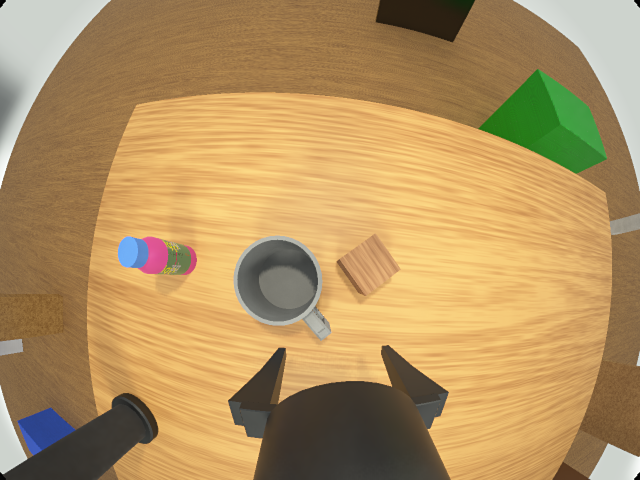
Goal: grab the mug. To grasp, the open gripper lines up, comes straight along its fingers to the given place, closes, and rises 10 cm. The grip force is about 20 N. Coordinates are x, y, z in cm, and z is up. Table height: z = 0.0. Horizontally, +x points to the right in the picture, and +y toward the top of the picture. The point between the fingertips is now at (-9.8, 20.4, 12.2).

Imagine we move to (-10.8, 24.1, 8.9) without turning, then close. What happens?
The fingers miss it, and close on air.

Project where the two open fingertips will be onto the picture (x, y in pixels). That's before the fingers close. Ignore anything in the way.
(278, 293) and (359, 292)
